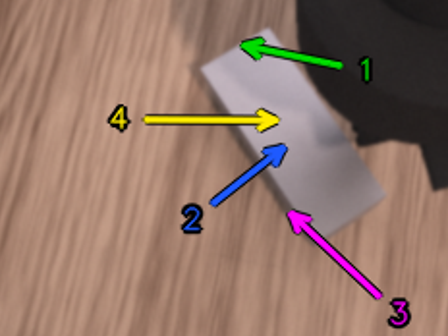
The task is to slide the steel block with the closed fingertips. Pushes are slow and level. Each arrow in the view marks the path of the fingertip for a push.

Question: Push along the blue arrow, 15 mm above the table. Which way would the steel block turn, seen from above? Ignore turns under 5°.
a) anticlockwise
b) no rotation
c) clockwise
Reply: b
